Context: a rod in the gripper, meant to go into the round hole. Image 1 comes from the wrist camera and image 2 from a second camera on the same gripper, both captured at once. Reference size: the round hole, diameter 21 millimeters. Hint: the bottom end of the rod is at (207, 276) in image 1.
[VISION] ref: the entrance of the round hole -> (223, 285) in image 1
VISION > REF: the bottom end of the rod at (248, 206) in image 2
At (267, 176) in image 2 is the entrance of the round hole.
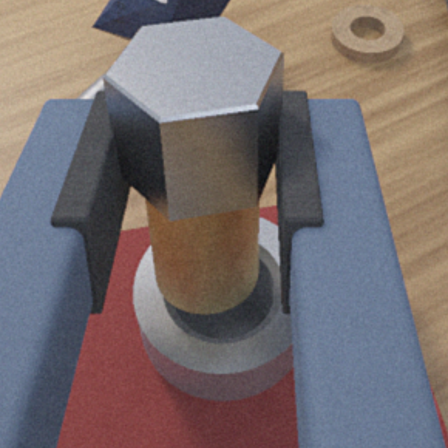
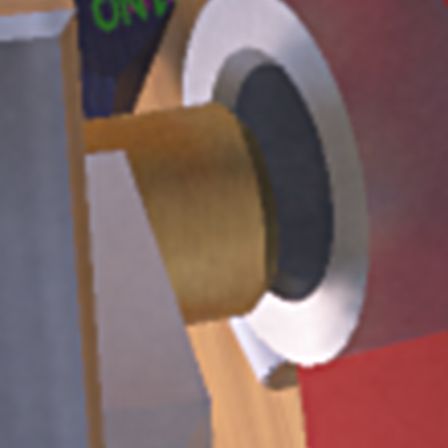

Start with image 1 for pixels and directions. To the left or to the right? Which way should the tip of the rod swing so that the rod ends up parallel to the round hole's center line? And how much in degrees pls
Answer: right, 1 degree

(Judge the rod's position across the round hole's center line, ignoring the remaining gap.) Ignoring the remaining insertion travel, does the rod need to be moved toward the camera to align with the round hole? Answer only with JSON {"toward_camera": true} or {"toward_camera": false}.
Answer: {"toward_camera": true}

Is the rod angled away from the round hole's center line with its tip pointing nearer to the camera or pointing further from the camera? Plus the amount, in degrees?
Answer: nearer, 8 degrees

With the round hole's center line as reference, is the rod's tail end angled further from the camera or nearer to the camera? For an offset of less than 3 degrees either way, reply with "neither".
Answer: further
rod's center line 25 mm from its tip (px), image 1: (202, 190)
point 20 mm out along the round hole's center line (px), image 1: (220, 232)
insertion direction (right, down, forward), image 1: [0.00, 0.66, 0.75]
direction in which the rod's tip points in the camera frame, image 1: [0.00, 0.76, 0.65]
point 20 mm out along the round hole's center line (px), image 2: (70, 219)
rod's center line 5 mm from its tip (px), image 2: (197, 214)
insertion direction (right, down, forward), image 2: [0.95, -0.21, 0.23]
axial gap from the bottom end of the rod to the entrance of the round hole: 1.4 mm
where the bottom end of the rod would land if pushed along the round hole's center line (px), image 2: (260, 203)
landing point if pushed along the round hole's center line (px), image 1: (207, 279)
